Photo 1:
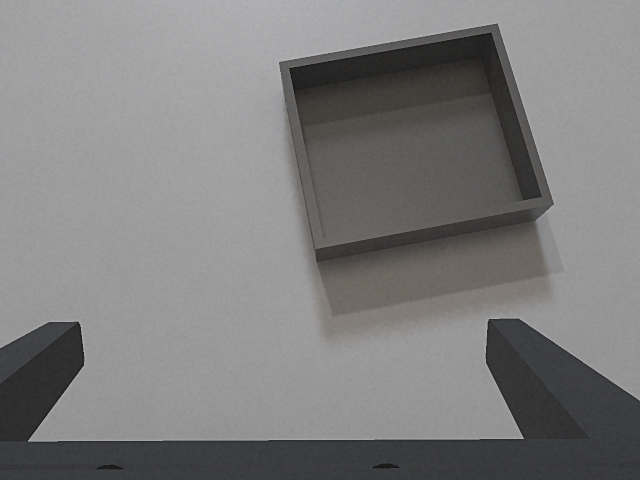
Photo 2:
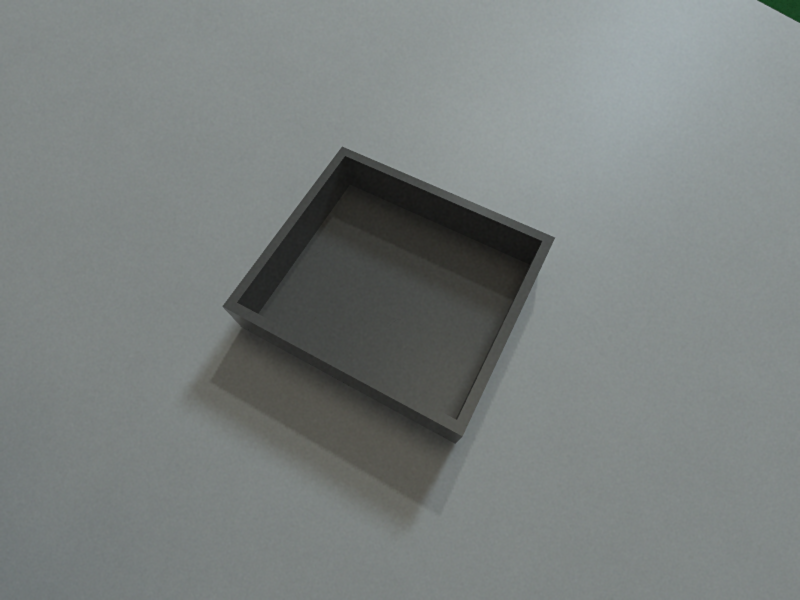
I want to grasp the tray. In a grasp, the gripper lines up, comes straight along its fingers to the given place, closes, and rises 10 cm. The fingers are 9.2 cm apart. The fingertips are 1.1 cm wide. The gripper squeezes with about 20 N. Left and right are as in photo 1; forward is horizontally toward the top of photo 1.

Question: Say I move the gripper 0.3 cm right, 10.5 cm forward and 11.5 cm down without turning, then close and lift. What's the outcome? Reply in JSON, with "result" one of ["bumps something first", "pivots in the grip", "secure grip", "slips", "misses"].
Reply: {"result": "secure grip"}

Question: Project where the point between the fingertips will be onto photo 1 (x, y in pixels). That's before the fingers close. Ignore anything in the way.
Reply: (312, 135)
